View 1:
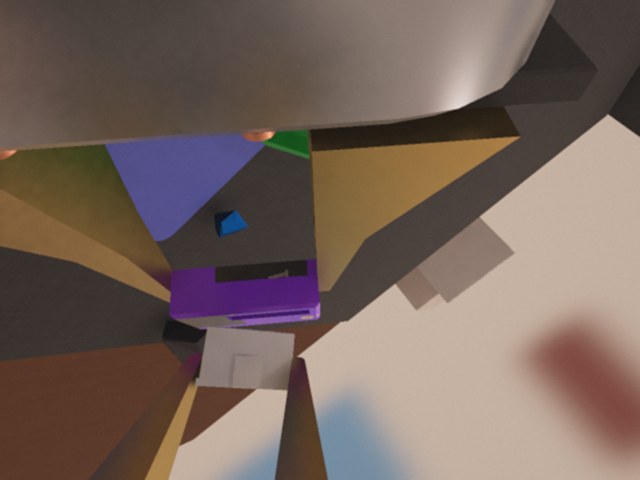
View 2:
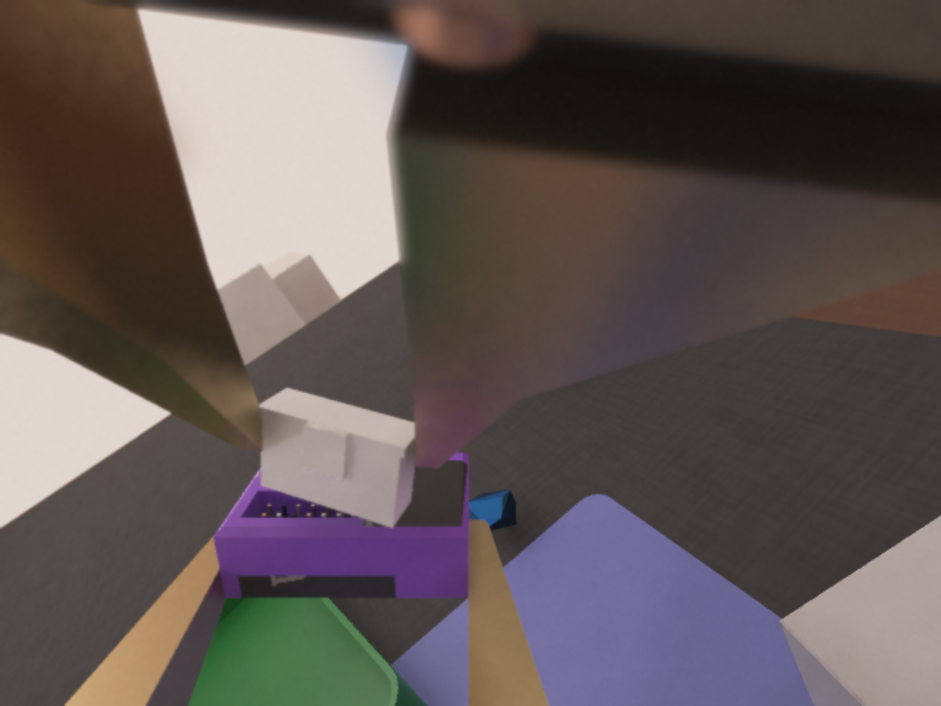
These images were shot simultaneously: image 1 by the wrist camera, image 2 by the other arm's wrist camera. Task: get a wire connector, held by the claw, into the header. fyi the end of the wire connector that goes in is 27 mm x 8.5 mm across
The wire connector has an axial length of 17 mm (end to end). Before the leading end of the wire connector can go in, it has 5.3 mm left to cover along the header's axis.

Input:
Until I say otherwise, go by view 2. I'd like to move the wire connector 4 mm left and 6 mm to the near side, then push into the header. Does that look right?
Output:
Not yet. That move goes the wrong way. Tilt the wire connector's tail end 7.5° left and 3.0° to the far side, pivoting on its leading end. Turn it 16.3° counterclockwise, as seen from its tail end. Shift the wire connector 4 mm left and 6 mm to the far side. Then push it straight in.
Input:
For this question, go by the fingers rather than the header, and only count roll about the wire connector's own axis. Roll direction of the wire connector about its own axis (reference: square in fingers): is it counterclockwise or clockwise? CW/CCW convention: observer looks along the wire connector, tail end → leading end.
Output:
Clockwise
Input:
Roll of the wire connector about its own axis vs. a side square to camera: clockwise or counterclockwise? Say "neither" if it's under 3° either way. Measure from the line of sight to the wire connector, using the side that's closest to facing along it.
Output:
Clockwise
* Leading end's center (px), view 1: (251, 331)
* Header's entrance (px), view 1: (269, 315)
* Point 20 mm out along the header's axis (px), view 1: (271, 377)
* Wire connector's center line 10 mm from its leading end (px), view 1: (247, 363)
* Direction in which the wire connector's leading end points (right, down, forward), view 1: [0.06, -0.93, 0.36]
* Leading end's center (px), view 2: (336, 494)
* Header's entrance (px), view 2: (317, 503)
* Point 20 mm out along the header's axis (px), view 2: (307, 414)
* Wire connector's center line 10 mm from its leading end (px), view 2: (339, 449)
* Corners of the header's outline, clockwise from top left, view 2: (257, 490), (388, 490), (382, 517), (240, 517)
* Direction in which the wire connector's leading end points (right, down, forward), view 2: [-0.14, 0.93, 0.35]
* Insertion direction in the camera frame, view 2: [0.00, 0.94, 0.34]
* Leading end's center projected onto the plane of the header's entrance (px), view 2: (338, 517)
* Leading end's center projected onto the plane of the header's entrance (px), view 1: (250, 314)
